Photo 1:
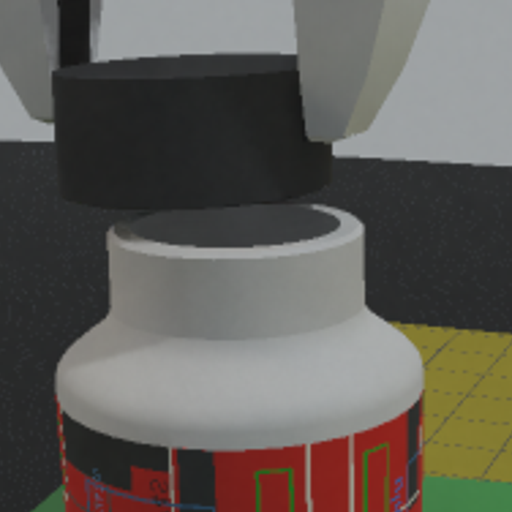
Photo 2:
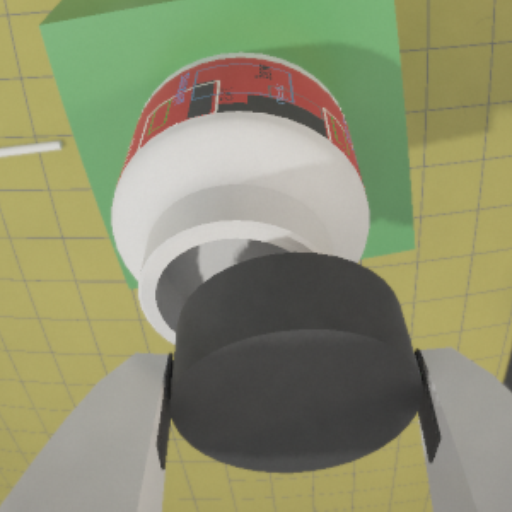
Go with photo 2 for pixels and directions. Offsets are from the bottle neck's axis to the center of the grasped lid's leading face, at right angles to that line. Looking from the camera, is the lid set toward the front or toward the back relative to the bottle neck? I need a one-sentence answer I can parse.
It is set toward the back.

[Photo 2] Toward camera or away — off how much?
6.1 mm away from the camera.

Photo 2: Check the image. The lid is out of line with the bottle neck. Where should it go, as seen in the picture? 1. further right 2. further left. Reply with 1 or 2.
2

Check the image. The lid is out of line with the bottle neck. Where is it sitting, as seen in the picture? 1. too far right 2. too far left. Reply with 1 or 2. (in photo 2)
1

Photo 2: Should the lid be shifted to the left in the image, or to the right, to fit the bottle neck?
It should be shifted to the left.
